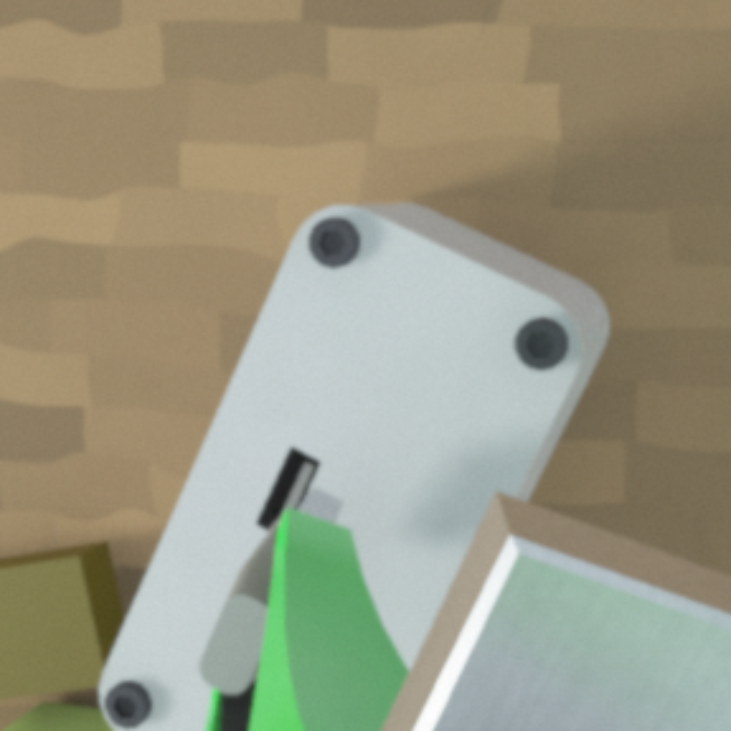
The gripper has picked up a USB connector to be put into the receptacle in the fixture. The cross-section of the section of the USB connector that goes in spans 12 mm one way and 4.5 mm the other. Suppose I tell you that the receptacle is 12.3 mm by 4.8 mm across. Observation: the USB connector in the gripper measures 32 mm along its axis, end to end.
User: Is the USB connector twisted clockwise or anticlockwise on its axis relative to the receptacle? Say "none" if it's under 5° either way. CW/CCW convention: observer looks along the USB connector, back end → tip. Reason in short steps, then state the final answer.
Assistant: Across its tip, its midline runs from (296, 524) to (327, 539)
Matched to the receptacle, that would run from (296, 524) to (327, 539)
So it's rolled about 0°
Answer: none

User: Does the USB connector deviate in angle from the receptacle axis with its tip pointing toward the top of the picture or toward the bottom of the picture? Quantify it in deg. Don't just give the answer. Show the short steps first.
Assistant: Tip at (312, 531)
30 mm back along its center line: (242, 636)
If it were straight, that would be at (234, 590)
The difference has a component of 45.9 px toward the bottom of the picture
At about 8.85 px/mm, that's 45.9 / 8.85 = 5.2 mm
Its back end leans asin(5.2 / 30) = 10° that way, so its tip points toward the top of the picture
Answer: 10° up

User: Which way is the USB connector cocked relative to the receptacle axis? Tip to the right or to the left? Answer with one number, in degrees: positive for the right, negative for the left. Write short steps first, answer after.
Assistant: Tip at (312, 531)
30 mm back along its center line: (242, 636)
If it were straight, that would be at (234, 590)
The difference has a component of 6.3 px to the right
At about 8.61 px/mm, that's 6.3 / 8.61 = 0.7 mm
Its back end leans asin(0.7 / 30) = 1° that way, so its tip points to the left
Answer: -1

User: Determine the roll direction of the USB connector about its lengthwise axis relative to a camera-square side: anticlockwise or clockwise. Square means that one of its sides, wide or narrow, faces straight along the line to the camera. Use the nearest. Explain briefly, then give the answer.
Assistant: Across its tip, its midline runs from (296, 524) to (327, 539)
Square to the camera, that would run from (297, 521) to (326, 541)
So it's rolled about 9° anticlockwise
Answer: anticlockwise

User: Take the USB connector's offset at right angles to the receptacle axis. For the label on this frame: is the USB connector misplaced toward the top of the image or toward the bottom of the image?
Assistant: Bottom

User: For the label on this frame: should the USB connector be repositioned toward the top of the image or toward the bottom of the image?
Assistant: Top

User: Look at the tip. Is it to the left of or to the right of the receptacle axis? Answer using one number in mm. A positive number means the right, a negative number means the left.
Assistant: +6.0

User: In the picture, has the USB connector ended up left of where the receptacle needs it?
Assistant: No

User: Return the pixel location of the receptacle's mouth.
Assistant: (288, 493)

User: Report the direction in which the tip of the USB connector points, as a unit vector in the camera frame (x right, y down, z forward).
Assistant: [0.28, -0.28, 0.92]

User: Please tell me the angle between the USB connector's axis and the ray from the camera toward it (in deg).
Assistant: 27

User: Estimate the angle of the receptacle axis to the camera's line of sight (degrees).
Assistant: 21

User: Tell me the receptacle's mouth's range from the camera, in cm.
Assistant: 20.3 cm

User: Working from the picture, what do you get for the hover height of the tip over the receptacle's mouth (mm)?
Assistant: 8.7

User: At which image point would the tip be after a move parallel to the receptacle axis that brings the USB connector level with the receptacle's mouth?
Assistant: (330, 517)

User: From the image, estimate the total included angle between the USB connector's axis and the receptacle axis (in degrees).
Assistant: 10
